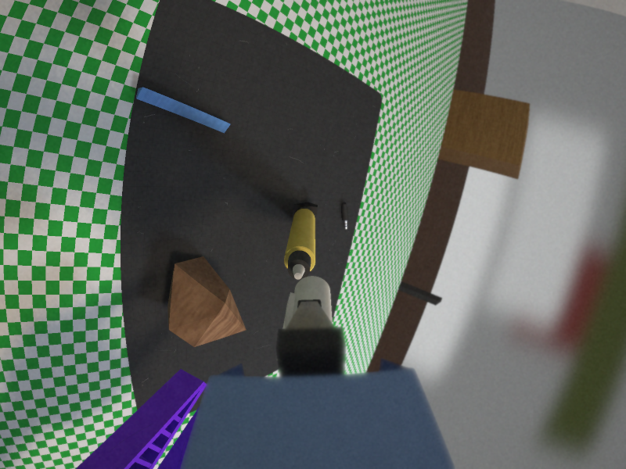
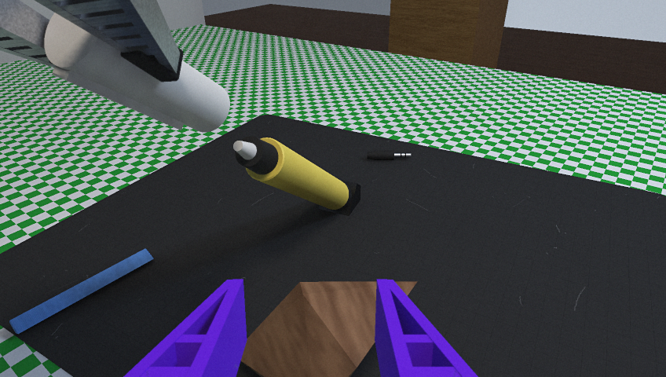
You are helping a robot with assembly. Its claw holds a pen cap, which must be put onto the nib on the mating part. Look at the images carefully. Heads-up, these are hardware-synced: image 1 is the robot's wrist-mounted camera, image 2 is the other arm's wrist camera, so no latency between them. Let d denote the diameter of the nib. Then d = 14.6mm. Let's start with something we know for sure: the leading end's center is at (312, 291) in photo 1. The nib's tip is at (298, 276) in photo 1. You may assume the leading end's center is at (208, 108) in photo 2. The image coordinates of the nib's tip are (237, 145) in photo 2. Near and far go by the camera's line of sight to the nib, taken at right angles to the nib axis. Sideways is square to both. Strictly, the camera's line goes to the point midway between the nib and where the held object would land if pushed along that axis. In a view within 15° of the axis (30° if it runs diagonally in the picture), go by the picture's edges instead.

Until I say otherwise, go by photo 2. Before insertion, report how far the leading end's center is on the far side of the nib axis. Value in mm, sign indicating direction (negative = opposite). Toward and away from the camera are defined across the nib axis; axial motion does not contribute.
+4
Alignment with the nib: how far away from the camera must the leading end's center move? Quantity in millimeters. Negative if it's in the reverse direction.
-4
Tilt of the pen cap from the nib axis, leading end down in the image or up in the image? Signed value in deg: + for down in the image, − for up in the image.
-1
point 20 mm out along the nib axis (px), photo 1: (296, 293)
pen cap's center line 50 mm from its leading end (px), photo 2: (88, 41)
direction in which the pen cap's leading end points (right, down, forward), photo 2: [0.34, 0.15, 0.93]
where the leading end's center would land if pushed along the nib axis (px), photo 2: (238, 125)
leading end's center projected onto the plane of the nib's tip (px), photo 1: (312, 274)
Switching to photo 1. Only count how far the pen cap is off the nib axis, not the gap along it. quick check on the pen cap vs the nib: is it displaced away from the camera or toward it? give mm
toward the camera, 2 mm
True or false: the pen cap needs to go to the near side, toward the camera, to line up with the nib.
False
